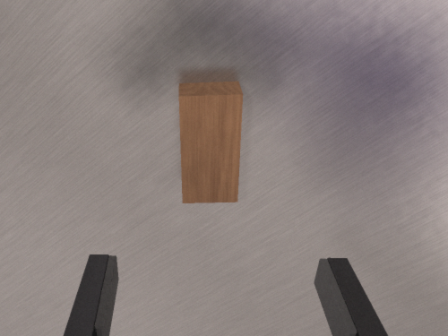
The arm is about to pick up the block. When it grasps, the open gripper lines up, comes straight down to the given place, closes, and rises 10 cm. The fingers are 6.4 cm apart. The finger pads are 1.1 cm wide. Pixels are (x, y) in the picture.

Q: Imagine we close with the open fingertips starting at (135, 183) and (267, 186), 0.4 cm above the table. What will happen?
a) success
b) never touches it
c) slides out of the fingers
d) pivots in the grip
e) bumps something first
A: a
